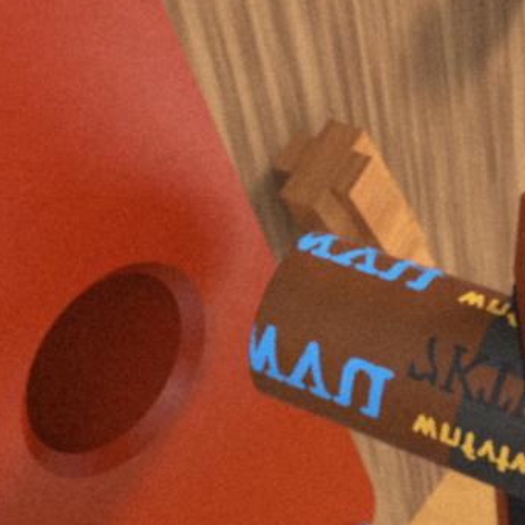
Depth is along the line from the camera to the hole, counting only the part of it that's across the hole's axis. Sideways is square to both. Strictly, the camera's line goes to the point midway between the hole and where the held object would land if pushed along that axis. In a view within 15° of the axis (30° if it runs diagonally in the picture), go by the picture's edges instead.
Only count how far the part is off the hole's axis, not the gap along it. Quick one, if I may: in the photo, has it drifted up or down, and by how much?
Up, 10.5 mm
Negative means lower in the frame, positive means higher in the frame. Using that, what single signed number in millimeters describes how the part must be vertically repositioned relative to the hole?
-10.5 mm
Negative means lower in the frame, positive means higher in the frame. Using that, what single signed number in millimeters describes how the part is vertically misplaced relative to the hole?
+10.5 mm
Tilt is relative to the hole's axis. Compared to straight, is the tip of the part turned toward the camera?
Yes
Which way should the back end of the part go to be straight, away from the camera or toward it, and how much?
Toward the camera, 10 degrees.
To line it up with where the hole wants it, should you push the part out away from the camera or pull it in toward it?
Pull in
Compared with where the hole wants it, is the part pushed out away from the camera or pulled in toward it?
Pushed out
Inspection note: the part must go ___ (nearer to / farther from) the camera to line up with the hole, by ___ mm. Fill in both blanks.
Nearer to, 5.9 mm
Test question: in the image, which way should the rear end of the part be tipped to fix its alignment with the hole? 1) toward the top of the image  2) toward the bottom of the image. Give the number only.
2
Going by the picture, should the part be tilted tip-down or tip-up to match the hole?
tip-up
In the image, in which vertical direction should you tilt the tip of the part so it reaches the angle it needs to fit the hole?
Up
